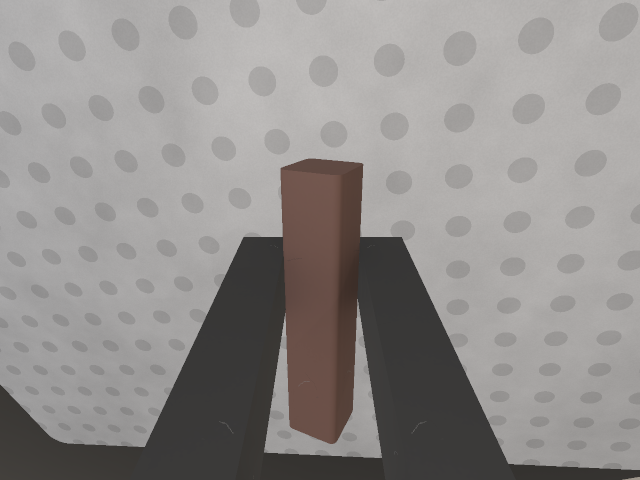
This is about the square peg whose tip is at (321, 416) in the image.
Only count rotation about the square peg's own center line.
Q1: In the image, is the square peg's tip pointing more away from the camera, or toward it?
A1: Away

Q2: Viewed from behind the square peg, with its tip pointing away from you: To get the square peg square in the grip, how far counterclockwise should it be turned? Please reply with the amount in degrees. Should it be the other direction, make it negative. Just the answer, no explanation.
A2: +26

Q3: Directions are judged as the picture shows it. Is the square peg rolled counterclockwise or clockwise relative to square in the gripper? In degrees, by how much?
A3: 26° clockwise

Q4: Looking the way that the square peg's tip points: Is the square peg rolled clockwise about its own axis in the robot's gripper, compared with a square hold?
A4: Yes
